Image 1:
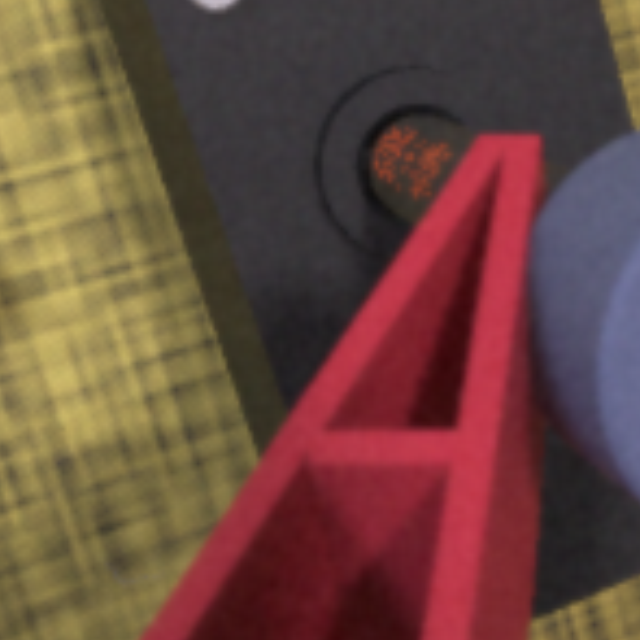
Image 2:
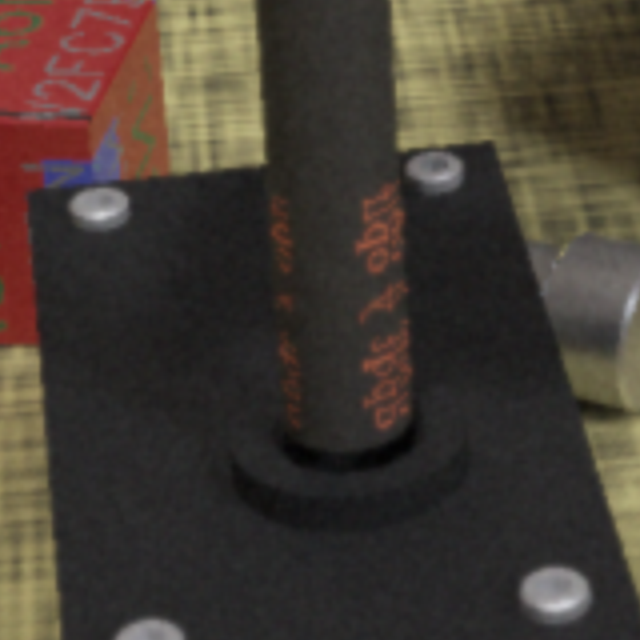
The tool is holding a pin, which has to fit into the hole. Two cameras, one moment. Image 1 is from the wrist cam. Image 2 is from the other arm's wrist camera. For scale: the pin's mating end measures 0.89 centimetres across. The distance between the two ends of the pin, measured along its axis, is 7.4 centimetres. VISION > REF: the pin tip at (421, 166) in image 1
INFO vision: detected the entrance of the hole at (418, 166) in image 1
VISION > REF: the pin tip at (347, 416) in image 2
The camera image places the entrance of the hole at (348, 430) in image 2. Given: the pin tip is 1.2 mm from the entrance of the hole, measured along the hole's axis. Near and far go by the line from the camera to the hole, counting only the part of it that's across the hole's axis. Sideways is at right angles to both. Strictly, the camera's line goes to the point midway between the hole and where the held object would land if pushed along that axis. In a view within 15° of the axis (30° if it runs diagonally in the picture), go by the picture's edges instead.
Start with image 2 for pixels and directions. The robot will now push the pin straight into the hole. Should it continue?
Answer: Yes. It's lined up and straight, so guide it straight in.
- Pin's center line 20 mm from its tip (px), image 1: (489, 201)
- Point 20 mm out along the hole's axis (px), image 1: (485, 200)
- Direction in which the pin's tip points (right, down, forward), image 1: [-0.40, -0.18, 0.90]
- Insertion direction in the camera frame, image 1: [-0.41, -0.18, 0.89]
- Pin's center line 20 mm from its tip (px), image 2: (332, 160)
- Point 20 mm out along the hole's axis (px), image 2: (332, 175)
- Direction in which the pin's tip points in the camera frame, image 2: [0.00, 0.91, 0.42]
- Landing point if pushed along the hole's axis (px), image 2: (348, 431)
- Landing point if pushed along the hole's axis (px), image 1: (418, 165)
